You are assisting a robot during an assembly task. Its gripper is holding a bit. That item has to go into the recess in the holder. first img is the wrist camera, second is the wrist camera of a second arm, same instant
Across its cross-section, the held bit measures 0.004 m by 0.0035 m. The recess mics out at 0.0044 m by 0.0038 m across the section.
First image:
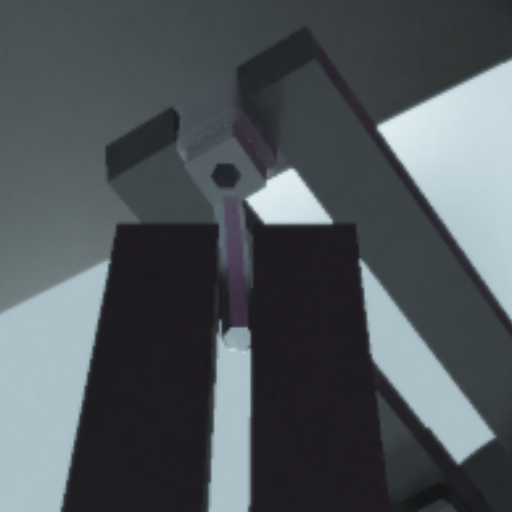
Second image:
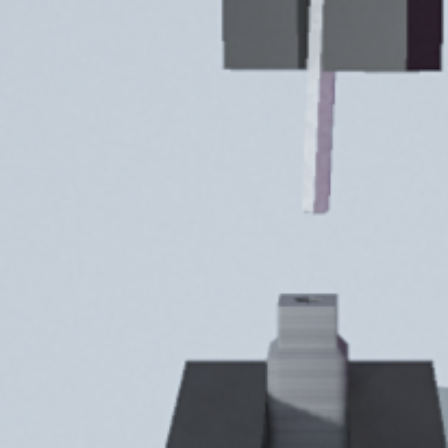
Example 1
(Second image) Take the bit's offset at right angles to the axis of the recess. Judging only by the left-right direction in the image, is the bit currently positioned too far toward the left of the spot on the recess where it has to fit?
No
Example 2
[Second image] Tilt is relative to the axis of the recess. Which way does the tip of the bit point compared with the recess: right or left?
Left
